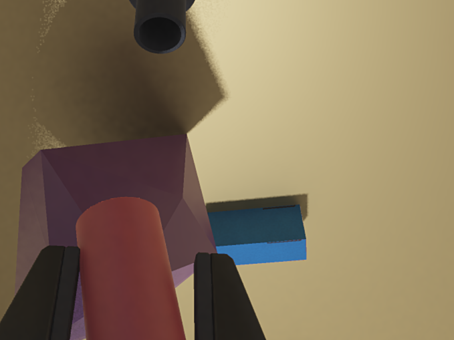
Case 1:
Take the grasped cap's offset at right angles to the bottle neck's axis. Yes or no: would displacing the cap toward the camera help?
Yes
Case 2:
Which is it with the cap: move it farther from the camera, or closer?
Move it closer to the camera, 17.5 mm.
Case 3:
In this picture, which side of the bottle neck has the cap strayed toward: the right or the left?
It has strayed toward the left.
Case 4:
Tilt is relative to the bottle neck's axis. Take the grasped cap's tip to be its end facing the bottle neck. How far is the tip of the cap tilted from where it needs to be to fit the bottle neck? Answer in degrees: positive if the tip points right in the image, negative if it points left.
-12°
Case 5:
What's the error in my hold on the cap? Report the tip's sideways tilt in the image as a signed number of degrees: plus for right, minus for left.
-12°
